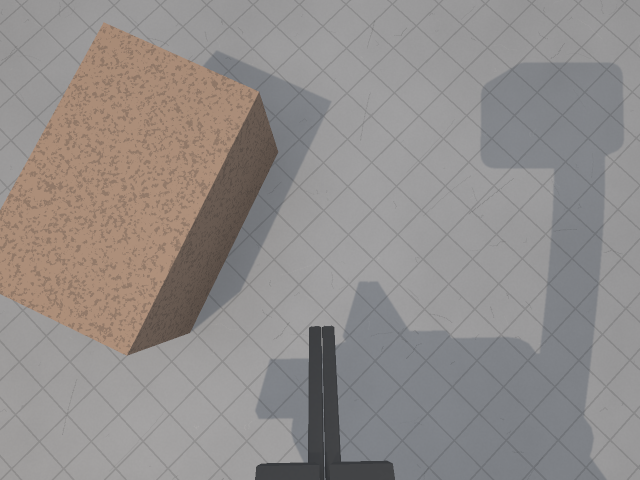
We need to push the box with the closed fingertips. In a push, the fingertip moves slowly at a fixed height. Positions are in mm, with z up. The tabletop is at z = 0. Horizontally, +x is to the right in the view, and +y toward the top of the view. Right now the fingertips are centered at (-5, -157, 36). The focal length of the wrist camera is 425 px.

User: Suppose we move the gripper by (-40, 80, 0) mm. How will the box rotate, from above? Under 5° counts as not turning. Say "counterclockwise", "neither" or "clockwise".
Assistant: counterclockwise
